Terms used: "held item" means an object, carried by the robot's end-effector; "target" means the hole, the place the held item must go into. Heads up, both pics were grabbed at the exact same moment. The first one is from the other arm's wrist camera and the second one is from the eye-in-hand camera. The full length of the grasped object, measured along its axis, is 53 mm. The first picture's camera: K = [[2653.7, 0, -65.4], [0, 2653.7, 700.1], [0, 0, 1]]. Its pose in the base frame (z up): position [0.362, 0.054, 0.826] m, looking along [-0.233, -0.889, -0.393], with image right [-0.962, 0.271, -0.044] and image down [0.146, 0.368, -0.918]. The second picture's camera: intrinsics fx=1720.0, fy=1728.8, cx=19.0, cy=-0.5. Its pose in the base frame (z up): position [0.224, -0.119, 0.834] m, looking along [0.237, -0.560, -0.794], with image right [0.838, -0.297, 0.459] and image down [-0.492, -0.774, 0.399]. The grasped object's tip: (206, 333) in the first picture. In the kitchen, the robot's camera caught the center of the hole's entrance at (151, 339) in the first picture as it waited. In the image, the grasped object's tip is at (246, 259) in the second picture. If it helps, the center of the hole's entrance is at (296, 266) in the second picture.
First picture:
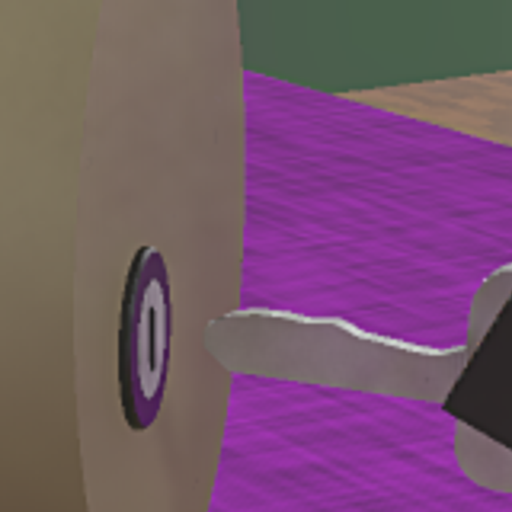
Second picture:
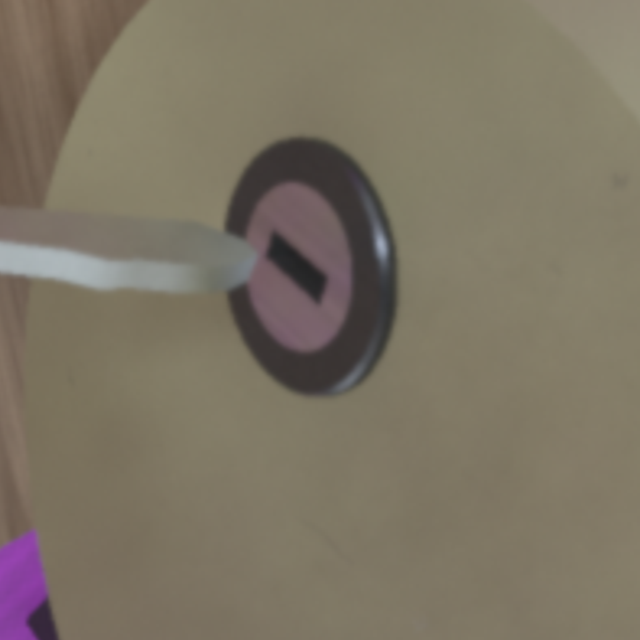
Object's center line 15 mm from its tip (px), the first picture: (339, 352)
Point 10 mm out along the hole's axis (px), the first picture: (240, 342)
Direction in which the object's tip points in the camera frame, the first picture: [-0.92, -0.19, 0.33]
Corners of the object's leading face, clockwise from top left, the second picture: (243, 239), (257, 254), (248, 280), (234, 265)
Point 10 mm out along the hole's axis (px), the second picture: (193, 275)
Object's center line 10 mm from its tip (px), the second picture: (134, 252)
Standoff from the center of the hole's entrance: 6.7 mm
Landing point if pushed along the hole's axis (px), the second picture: (314, 254)
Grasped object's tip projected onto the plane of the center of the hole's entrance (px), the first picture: (147, 331)

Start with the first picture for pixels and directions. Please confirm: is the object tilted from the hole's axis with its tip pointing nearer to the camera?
No

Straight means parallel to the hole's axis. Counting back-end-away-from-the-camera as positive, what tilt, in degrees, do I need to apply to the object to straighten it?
4 degrees

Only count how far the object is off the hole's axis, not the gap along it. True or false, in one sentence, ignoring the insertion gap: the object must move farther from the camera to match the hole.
True, it must move farther from the camera.

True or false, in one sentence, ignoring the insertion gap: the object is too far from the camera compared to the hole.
False, it is not too far from the camera.
